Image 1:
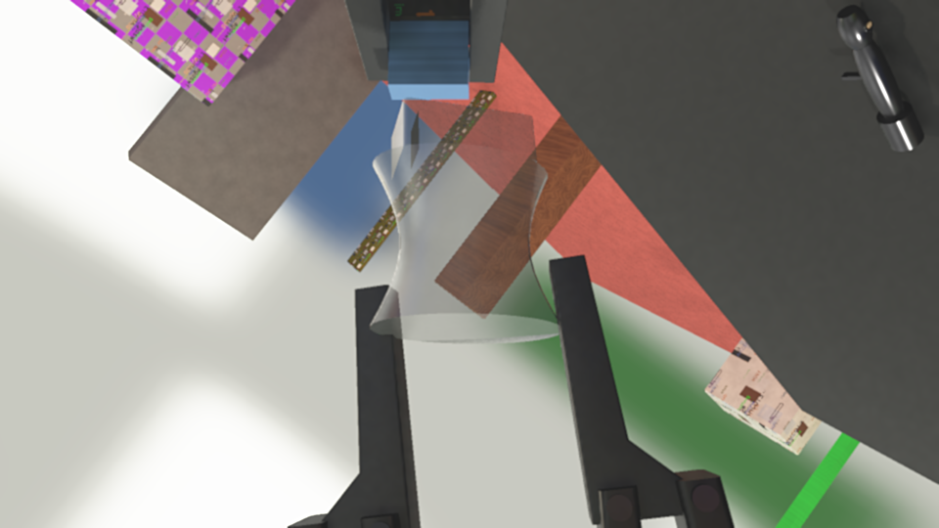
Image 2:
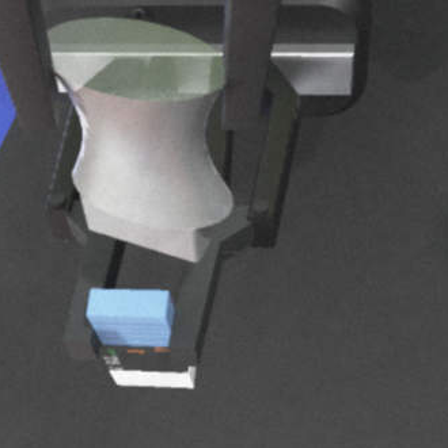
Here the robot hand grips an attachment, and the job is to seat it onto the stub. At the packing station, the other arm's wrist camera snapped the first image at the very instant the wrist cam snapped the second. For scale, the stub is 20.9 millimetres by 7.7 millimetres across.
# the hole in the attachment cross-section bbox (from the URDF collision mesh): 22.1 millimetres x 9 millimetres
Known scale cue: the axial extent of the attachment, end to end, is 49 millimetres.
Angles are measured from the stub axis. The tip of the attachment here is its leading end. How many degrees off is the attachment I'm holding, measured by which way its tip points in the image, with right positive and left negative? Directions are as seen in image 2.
-6.2°
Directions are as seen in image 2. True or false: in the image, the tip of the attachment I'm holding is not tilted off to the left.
False
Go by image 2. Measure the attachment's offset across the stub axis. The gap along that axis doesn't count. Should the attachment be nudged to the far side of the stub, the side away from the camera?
No
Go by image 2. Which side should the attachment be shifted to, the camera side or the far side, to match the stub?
The camera side, 9.0 mm.
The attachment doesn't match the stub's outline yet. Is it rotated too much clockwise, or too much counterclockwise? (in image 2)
It's rotated too much clockwise.
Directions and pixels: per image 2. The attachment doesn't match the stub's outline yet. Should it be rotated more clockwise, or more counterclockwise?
It should be rotated more counterclockwise.
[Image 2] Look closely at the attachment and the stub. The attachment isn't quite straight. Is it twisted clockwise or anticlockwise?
clockwise
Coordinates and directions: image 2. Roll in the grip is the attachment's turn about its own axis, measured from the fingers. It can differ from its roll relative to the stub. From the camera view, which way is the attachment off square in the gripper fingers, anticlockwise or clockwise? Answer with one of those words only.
clockwise
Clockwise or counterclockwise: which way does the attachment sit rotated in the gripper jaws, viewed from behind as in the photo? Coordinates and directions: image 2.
Clockwise
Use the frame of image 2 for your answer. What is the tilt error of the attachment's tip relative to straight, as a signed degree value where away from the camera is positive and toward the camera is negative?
-6.3°
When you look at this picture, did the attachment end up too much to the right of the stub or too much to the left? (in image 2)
right
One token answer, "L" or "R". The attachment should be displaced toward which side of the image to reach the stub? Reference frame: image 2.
L
